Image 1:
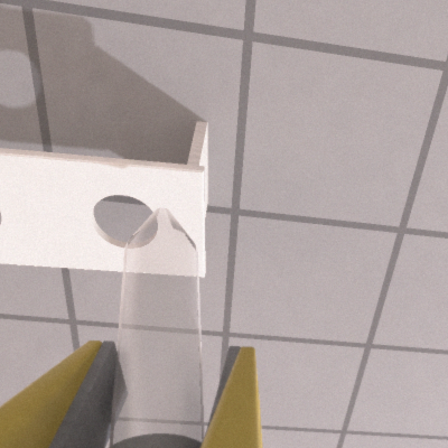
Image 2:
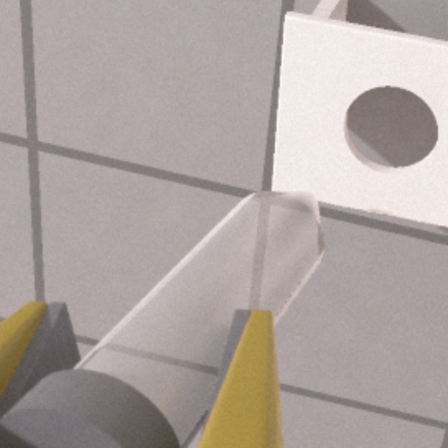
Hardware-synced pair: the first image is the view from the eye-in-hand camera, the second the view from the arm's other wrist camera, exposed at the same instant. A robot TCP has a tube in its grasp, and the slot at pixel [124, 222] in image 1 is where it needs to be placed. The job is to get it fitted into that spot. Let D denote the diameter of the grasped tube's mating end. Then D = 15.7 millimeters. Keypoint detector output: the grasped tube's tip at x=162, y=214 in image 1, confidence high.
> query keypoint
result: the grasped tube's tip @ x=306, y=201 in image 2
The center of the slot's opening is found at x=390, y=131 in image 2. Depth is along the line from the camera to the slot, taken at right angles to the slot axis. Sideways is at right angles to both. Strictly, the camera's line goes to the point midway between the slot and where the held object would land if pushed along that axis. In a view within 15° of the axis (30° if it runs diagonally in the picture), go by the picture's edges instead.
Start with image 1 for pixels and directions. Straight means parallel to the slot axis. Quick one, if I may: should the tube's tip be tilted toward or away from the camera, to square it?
Away
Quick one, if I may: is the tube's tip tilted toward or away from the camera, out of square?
Toward
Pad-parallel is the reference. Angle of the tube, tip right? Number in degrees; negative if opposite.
-12
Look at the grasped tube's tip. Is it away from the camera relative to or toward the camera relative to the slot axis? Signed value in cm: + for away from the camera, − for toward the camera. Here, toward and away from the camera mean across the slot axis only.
-1.35
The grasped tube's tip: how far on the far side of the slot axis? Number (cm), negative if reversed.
-1.35
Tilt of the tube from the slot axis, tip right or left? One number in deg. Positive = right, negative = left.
-8
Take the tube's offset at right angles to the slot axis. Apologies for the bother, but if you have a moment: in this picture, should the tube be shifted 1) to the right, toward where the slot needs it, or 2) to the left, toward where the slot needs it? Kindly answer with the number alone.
2
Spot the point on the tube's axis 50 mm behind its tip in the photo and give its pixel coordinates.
x=159, y=384
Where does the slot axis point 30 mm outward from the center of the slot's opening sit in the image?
x=100, y=299
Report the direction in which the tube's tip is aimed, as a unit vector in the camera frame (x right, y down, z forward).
[-0.16, -0.74, 0.65]
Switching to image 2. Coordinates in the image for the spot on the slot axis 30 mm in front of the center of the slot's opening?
x=359, y=218
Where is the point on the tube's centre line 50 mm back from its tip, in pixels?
x=172, y=359
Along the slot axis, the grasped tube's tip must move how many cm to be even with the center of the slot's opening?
1.06 cm
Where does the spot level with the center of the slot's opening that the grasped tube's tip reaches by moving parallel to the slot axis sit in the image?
x=320, y=173
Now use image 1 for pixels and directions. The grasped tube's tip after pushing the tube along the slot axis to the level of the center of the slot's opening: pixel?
x=168, y=190
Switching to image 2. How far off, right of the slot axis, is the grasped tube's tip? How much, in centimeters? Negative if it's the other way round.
-0.86
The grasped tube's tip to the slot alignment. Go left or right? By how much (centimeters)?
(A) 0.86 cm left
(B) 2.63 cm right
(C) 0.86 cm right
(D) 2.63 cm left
C
